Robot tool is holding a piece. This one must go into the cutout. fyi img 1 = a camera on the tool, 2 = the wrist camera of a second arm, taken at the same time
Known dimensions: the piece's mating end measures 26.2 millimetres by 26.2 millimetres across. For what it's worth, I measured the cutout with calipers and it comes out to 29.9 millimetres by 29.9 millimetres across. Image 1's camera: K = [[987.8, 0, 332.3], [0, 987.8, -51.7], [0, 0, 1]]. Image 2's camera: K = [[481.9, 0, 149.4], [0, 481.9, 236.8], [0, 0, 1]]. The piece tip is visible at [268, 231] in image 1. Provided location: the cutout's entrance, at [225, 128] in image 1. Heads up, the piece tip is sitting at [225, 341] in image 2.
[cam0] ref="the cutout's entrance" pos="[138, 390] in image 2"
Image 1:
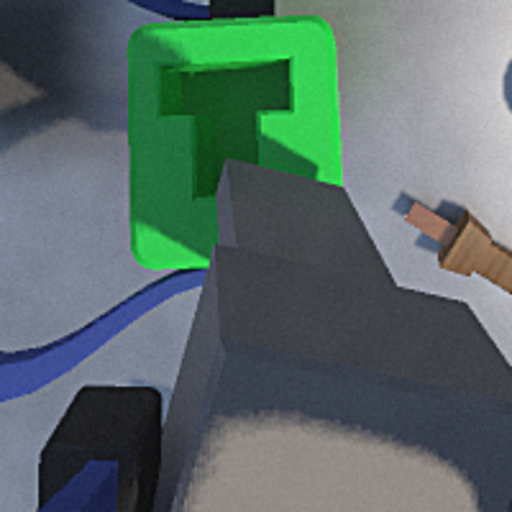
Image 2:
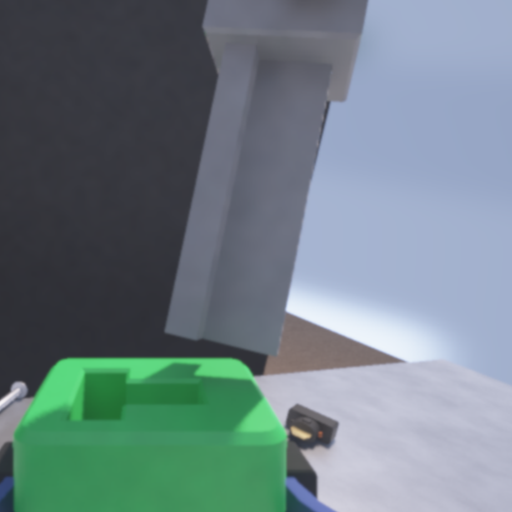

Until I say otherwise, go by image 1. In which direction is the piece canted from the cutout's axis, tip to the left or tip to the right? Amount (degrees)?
Left, 9 degrees
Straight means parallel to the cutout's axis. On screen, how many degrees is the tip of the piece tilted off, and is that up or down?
12°, up
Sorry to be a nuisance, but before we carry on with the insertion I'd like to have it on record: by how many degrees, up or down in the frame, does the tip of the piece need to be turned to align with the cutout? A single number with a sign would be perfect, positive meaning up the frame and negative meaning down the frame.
-12°
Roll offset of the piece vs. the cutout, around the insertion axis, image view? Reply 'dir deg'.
cw 18
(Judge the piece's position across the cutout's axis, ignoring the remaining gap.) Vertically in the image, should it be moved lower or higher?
Higher
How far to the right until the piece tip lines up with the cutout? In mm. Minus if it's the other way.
-11
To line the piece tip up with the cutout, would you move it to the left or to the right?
Left
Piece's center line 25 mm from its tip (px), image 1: [278, 273]
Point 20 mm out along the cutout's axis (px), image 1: [213, 128]
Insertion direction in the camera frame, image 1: [0.02, 0.18, 0.98]
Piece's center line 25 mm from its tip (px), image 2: [244, 247]
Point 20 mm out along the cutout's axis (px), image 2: [138, 307]
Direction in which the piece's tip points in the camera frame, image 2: [-0.21, 0.97, -0.08]
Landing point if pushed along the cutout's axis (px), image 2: [225, 376]
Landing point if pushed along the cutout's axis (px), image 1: [272, 227]
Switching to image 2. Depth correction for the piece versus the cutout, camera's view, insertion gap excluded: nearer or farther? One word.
nearer
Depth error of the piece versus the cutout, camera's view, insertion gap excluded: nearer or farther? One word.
farther
